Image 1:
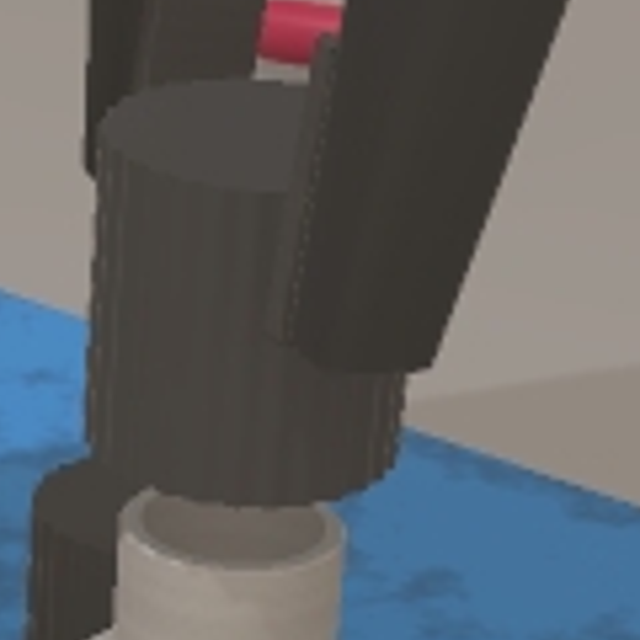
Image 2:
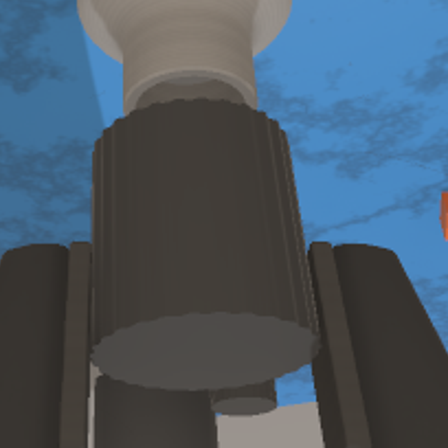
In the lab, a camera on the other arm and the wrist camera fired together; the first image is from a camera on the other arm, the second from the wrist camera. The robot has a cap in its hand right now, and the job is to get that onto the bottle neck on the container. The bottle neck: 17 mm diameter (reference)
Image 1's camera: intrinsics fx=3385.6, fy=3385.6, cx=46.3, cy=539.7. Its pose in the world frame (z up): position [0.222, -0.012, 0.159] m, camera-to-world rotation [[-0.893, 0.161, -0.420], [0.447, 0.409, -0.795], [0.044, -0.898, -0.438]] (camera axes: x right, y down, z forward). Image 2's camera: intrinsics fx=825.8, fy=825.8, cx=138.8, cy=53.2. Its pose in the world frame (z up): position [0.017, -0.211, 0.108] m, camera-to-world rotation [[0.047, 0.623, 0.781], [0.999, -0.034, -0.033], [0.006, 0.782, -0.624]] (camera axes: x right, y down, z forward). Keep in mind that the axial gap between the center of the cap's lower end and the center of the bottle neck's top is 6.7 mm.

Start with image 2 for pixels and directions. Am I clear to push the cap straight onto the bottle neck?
Yes. It's lined up and straight, so guide it straight on.
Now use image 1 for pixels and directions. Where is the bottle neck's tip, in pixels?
[233, 521]
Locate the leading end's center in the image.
[240, 438]
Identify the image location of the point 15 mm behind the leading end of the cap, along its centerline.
[256, 250]
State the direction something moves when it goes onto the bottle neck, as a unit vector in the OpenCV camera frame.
[-0.04, 0.90, 0.44]
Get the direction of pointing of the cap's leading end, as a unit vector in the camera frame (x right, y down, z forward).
[-0.05, 0.89, 0.45]
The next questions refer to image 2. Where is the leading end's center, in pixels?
[190, 154]
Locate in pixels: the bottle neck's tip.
[190, 109]
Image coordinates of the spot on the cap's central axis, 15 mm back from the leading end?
[198, 272]
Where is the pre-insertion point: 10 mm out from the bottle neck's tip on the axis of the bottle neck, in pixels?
[194, 179]
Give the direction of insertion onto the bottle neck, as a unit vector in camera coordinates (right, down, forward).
[-0.01, -0.78, 0.62]
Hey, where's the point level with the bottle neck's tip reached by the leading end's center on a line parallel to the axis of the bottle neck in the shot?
[187, 108]
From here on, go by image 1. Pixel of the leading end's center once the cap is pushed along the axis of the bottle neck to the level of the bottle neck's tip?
[234, 519]
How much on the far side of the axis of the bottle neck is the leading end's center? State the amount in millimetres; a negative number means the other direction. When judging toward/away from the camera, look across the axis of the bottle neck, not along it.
0.4
